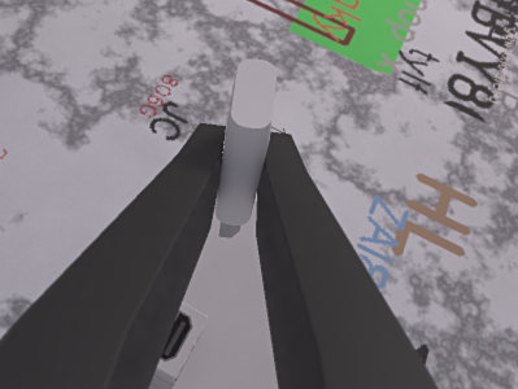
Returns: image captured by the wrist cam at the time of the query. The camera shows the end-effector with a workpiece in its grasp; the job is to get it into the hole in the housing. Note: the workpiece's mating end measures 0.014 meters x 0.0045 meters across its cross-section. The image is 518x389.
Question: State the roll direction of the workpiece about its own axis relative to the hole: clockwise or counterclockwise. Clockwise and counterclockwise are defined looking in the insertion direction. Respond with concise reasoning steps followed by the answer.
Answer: Across its bottom, its midline runs from (222, 208) to (242, 211)
Matched to the hole, that would run from (223, 205) to (241, 214)
So it's rolled about 20° counterclockwise
Answer: Counterclockwise
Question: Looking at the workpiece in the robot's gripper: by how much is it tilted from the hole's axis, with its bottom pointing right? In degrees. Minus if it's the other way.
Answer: 5
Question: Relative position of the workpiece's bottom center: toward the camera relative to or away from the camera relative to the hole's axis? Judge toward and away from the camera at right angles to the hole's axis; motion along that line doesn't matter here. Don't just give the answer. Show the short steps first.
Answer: Bottom at (232, 210), hole at (175, 337)
Gap along the axis ≈ 63.9 mm
Pushed straight in, it lands at (190, 314)
Its miss has a component of 26.8 px away from the camera
Scale that way ≈ 3.29 px/mm
Offset = 26.8 / 3.29 = 8.1 mm
Answer: Away
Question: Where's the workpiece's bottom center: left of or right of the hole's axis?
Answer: Right
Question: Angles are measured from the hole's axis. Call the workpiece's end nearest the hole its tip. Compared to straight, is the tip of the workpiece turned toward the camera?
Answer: No
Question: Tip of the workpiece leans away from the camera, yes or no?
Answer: Yes
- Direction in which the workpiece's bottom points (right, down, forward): [-0.08, 0.56, 0.82]
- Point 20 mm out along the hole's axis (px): (185, 311)
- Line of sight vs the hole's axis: 21 deg
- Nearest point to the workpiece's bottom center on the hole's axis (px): (214, 237)
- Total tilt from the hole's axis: 8 deg
